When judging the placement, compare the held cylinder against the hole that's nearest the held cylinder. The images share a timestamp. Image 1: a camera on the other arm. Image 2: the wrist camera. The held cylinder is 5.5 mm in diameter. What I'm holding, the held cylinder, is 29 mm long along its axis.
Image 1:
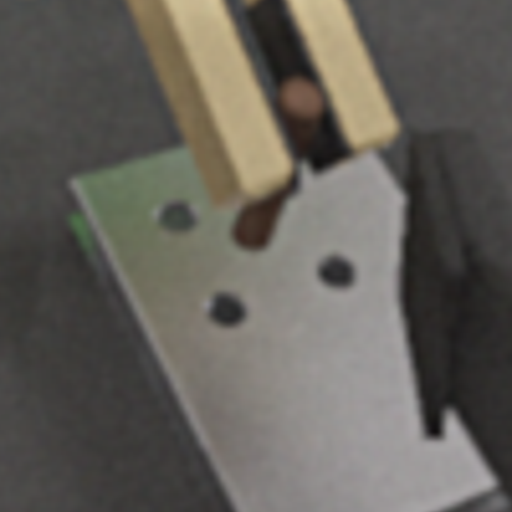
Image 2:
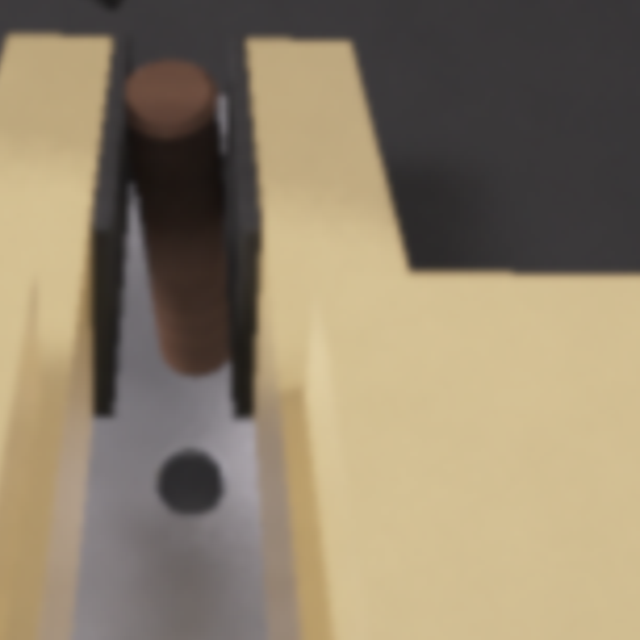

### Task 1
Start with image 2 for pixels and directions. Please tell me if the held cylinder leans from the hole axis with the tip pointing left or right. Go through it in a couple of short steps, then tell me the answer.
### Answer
Tip at [197, 346]
20 mm back along its center line: [179, 184]
If it were straight, that would be at [200, 204]
The difference has a component of 21.9 px left
At about 16.68 px/mm, that's 21.9 / 16.68 = 1.3 mm
Its top leans asin(1.3 / 20) = 4° that way, so its tip points right
Final answer: Right

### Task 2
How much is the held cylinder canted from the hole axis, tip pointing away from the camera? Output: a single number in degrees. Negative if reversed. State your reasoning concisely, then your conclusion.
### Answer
If it were straight, the held cylinder would be seen about 25° from end-on
It's seen about 29° from end-on
Its top leans 29 - 25 = 4° away from the camera, so its tip points towards the camera
Final answer: -4

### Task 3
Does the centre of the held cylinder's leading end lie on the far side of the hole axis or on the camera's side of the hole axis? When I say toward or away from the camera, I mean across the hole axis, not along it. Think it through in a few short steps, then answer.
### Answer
Image 2: tip at [197, 346], hole at [190, 480]
Image 1: tip at [251, 236], hole at [227, 309]
Let g be the gap along the axis, d the offset away from image 2's camera, and s the offset to the right in image 2
s ≈ 0.4 mm
In image 2 it looks 9.3 mm out along the axis: 0.33 g + 0.94 d = 9.3
In image 1 it looks 9.7 mm out along the axis: 0.56 g - 0.66 d - 0.5 s = 9.7
Solving: g = 20.8 mm, d = 2.6 mm
Final answer: Far side

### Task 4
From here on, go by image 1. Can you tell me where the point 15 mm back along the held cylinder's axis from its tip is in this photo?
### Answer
[276, 167]

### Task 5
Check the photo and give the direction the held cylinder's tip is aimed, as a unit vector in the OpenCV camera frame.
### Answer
[-0.13, 0.70, 0.70]

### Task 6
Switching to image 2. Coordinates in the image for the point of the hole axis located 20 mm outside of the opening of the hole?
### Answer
[191, 383]

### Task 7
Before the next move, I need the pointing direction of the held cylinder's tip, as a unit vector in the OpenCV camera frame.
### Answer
[0.05, 0.61, 0.79]

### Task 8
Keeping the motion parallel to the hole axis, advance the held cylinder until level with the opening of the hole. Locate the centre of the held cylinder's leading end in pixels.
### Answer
[195, 450]

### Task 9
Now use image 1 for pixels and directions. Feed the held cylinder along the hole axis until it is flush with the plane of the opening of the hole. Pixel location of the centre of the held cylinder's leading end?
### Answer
[234, 324]
